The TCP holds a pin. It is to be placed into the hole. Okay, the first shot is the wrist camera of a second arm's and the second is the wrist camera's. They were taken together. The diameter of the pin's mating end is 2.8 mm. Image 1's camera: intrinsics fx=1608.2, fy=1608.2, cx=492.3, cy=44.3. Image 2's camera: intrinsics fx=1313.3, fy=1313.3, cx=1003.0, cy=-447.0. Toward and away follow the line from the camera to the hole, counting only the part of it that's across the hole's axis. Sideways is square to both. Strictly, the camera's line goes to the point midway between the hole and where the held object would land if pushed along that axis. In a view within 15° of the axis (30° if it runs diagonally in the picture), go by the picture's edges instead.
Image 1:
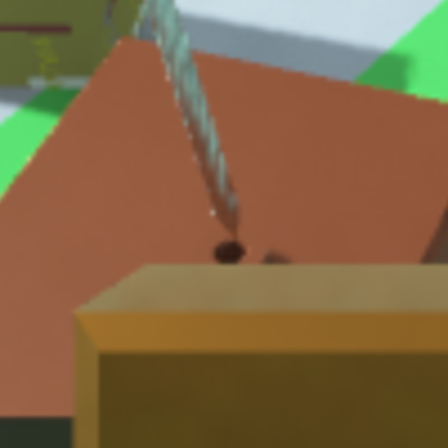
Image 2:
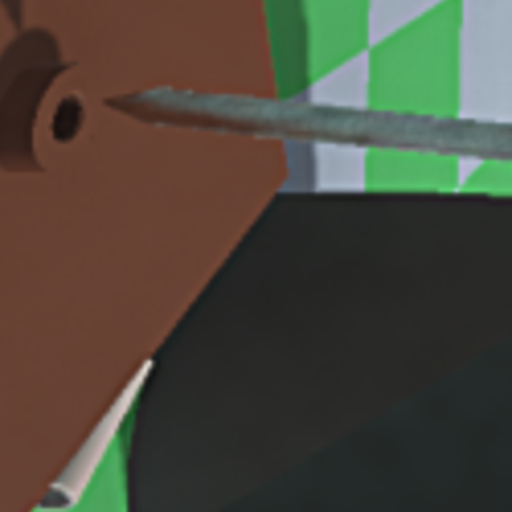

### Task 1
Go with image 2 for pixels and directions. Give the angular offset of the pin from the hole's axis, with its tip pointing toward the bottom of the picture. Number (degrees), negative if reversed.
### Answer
-5.3

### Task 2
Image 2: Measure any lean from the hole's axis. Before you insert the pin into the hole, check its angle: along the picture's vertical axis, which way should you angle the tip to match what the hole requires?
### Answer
Down

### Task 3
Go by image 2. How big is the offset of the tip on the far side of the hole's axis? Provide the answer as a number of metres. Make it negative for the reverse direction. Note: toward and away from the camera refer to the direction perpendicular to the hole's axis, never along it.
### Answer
-0.0006

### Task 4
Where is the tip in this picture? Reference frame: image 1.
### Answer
(235, 238)

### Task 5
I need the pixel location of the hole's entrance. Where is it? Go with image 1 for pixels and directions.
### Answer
(230, 252)

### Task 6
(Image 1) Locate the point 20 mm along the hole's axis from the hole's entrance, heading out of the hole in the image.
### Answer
(199, 122)

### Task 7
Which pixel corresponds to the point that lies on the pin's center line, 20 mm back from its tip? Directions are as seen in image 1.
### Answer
(191, 98)

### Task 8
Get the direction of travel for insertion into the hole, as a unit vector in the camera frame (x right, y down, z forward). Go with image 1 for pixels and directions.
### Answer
[0.05, 0.75, 0.66]

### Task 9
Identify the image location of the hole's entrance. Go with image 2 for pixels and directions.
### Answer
(69, 117)

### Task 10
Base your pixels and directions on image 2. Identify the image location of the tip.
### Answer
(104, 101)

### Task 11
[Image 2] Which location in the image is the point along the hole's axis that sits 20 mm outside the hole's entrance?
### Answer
(313, 117)

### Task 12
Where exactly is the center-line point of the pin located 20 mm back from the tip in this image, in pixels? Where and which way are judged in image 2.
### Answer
(346, 125)

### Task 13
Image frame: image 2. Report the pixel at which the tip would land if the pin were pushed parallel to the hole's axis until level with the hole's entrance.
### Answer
(68, 101)

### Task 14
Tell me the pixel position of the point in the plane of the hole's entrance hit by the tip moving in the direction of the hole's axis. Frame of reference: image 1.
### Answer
(239, 256)
